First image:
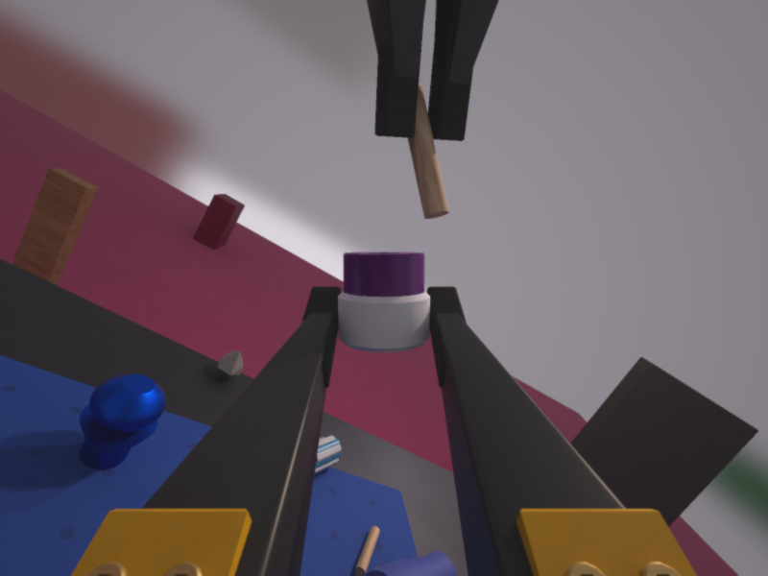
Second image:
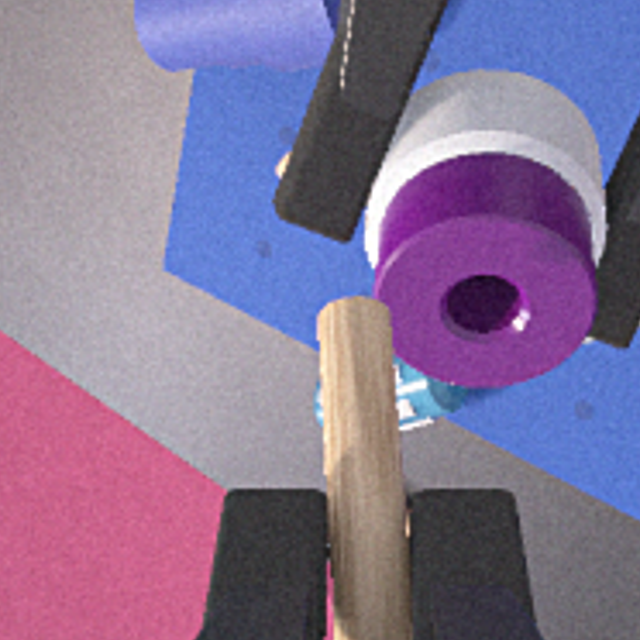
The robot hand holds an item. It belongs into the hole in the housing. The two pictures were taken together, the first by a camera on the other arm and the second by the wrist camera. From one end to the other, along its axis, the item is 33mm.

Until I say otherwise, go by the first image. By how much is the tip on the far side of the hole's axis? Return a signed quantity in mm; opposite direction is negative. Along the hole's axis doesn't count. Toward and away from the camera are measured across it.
-0.4

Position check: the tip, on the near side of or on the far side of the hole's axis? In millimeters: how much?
0.4 mm to the near side

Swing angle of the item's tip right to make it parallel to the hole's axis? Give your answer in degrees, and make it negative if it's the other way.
-12

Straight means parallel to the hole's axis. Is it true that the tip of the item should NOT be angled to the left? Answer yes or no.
no

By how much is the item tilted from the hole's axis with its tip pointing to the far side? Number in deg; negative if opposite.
-9
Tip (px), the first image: [436, 215]
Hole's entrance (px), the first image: [384, 252]
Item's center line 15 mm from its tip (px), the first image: [424, 159]
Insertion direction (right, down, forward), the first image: [0.00, 0.99, 0.12]
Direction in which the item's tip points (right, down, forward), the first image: [0.20, 0.98, -0.05]
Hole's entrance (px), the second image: [484, 309]
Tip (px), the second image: [354, 318]
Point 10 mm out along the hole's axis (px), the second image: [484, 380]
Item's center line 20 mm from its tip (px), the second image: [367, 518]
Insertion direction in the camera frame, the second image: [0.06, -0.75, 0.66]
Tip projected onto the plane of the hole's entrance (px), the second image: [361, 249]
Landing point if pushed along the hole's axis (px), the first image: [435, 252]
